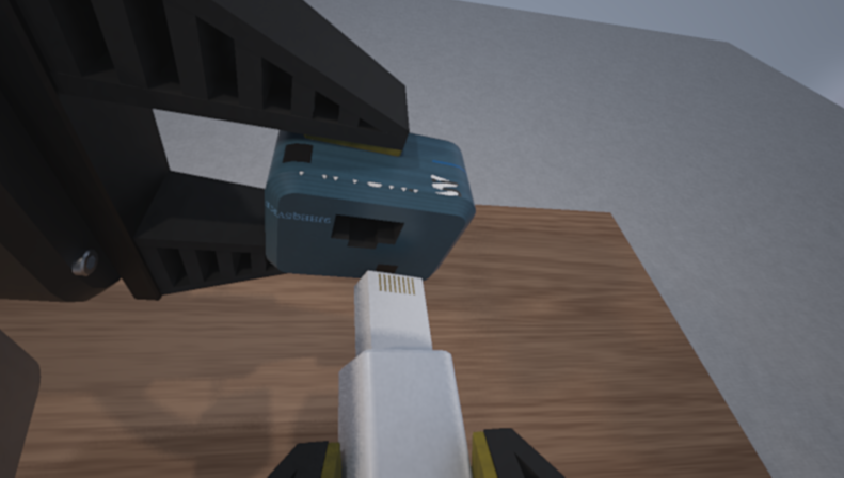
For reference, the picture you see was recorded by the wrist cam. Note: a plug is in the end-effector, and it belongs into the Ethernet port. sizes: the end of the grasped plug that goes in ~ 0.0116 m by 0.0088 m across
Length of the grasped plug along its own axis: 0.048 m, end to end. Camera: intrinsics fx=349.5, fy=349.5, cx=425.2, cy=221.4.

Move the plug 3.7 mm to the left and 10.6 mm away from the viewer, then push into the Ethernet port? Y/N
No. That move goes the wrong way. Swing the plug's rear end 2.3° to the left, pivoting on its leading end. Roll it 12.0° anticlockwise, as seen from its rear end. Move the plug 3.7 mm to the left and 10.6 mm toward the viewer. Then push it straight in.
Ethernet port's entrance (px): [367, 230]
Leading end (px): [388, 281]
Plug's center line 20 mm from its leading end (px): [397, 391]
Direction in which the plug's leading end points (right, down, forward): [-0.14, -0.81, 0.57]
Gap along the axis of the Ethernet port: 4.8 mm
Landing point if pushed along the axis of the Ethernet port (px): [387, 260]
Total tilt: 3.0°
